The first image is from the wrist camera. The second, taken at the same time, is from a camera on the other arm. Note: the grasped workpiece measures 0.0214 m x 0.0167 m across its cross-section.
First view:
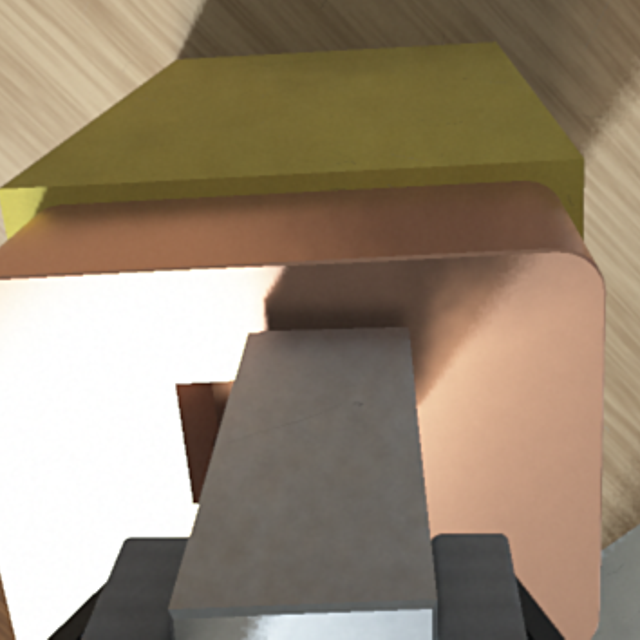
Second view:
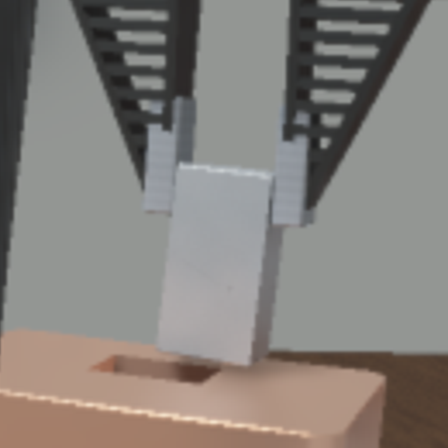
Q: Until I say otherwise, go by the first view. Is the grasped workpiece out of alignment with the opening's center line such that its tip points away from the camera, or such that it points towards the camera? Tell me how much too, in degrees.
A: 1 deg away
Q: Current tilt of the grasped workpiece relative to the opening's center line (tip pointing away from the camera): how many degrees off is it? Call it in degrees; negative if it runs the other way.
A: +1
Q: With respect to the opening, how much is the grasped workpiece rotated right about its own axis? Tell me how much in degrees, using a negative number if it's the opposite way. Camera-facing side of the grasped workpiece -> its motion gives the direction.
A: +2
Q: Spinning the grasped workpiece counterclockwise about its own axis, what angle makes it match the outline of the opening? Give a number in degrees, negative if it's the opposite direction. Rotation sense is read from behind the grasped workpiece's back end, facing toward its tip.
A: +2
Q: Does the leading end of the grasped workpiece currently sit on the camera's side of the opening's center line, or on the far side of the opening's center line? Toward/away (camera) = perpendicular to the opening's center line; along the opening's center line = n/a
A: camera's side
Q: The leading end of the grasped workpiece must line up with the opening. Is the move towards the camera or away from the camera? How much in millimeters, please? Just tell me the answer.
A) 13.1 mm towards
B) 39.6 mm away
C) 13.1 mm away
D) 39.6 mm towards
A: C
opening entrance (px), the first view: (271, 441)
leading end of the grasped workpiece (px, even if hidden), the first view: (330, 382)
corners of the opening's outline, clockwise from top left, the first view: (173, 382), (354, 374), (363, 496), (192, 504)
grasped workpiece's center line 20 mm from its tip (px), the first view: (322, 493)
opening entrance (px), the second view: (156, 369)
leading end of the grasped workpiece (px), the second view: (212, 354)
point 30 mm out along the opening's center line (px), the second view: (167, 232)
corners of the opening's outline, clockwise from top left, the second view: (86, 369), (115, 354), (224, 368), (201, 384)
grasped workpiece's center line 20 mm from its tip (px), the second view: (223, 265)
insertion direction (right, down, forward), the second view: [-0.06, 1.00, 0.05]
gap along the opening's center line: 2.6 mm
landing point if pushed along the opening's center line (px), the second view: (211, 366)
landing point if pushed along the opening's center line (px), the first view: (332, 370)
